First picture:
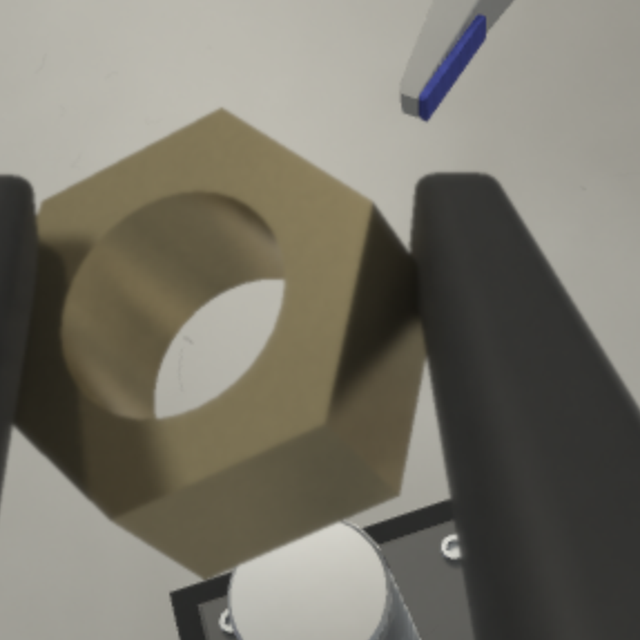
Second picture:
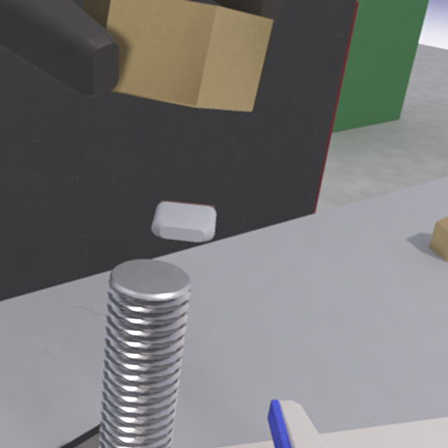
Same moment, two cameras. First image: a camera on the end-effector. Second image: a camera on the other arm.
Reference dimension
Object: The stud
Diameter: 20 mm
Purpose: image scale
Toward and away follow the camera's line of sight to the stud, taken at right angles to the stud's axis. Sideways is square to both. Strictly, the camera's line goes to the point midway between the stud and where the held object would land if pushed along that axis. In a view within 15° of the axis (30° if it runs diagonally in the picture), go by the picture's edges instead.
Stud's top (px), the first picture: (307, 592)
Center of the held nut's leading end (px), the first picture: (254, 380)
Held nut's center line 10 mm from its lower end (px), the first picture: (206, 336)
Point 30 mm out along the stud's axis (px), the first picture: (244, 481)
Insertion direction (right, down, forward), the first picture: [0.27, 0.55, 0.79]
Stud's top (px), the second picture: (150, 276)
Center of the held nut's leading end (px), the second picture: (160, 94)
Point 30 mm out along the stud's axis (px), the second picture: (161, 152)
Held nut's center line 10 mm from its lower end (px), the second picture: (170, 42)
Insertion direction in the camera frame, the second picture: [-0.04, 0.86, 0.50]
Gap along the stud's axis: 43 mm
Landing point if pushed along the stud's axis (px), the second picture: (143, 285)
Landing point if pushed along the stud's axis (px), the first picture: (342, 560)

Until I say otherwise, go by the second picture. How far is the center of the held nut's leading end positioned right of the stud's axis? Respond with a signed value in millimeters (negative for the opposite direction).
-1

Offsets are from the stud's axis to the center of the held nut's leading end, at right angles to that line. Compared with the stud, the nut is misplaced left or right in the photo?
Left

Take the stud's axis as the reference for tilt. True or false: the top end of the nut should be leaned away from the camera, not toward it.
False

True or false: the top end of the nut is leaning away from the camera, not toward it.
True

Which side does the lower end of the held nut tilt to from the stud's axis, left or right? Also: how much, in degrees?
6.0 degrees left

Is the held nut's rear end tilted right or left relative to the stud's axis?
Right

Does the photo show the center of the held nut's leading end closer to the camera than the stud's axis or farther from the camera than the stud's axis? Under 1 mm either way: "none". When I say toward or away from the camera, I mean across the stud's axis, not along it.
Closer

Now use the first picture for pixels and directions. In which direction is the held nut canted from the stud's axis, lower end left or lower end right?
Right

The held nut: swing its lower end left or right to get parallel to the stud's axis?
Left
